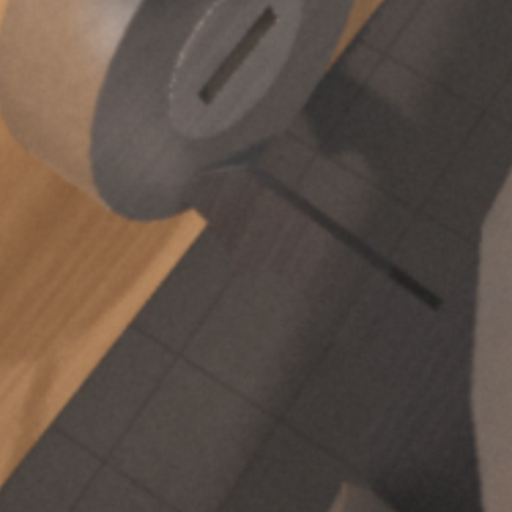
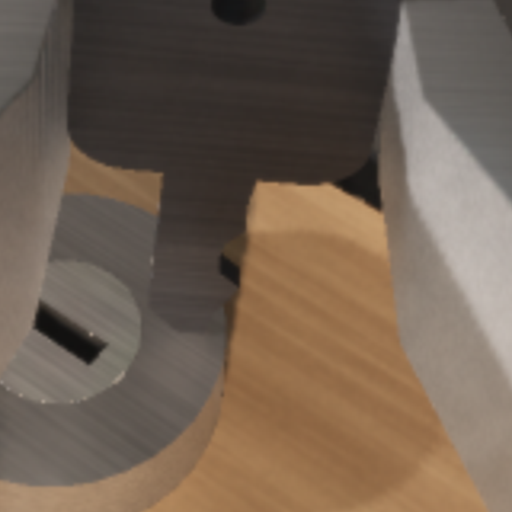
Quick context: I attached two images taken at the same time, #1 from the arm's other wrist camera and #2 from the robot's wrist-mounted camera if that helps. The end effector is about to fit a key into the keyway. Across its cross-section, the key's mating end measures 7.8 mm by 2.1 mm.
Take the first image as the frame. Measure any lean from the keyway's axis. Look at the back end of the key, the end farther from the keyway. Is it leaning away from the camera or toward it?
Away
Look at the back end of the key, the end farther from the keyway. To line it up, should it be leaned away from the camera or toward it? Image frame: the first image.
Toward it
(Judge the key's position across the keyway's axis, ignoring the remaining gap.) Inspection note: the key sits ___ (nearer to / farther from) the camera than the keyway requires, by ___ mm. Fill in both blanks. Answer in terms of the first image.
Farther from, 6 mm
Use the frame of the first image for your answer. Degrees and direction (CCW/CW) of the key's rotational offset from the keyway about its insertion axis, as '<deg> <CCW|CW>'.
32.8 CCW
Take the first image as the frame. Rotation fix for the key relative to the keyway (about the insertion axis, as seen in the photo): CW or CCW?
CW
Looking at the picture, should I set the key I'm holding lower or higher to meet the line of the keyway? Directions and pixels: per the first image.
higher
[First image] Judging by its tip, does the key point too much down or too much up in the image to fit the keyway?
up
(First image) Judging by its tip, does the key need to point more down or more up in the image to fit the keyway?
down
